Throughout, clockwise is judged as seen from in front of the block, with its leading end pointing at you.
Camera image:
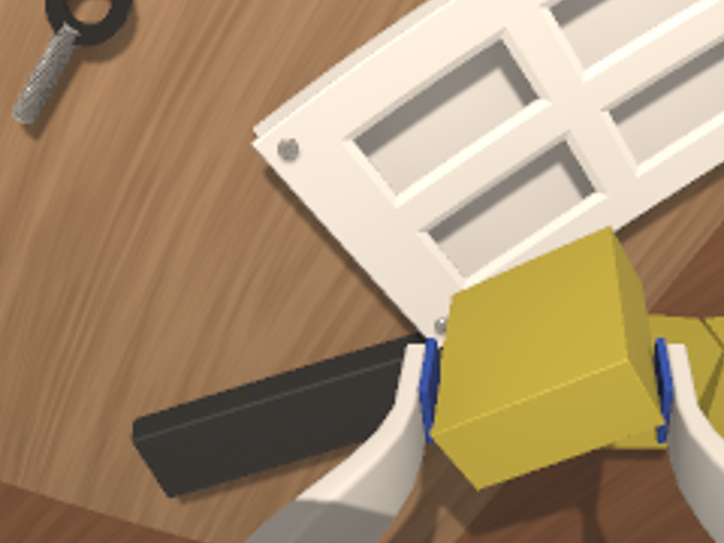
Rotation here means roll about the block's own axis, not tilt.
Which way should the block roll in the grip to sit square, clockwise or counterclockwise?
counterclockwise

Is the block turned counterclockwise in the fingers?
no

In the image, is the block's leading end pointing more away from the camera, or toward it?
away
